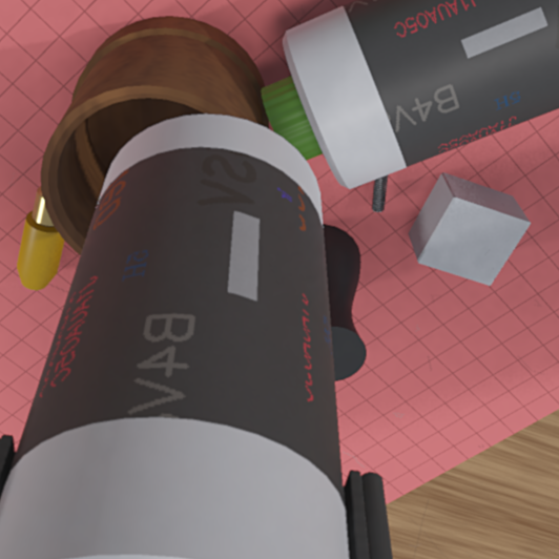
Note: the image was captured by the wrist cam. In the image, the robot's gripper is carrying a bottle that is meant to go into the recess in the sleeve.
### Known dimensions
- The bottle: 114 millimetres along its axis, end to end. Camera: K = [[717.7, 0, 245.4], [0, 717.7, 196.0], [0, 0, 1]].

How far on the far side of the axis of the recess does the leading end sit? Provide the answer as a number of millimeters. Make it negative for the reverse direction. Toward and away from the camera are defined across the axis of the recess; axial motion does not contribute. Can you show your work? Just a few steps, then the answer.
Leading end at [212, 203], recess at [153, 192]
Gap along the axis ≈ 21.7 mm
Pushed straight in, it lands at [216, 163]
Its miss has a component of 38.8 px towards the camera
Scale that way ≈ 3.21 px/mm
Offset = 38.8 / 3.21 = 12.1 mm
So: -12.1

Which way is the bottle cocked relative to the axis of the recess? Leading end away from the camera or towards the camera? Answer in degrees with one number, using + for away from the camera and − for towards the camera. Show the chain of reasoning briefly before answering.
If it were straight, the bottle would be seen about 30° from end-on
It's seen about 38° from end-on
Its tail end leans 38 - 30 = 8° away from the camera, so its leading end points towards the camera
So: -8
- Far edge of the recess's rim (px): [141, 270]
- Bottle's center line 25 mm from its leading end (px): [204, 273]
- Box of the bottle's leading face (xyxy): [113, 118, 311, 275]
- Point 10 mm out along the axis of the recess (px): [148, 210]
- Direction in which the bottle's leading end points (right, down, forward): [0.04, -0.60, 0.80]
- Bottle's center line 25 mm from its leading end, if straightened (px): [207, 260]
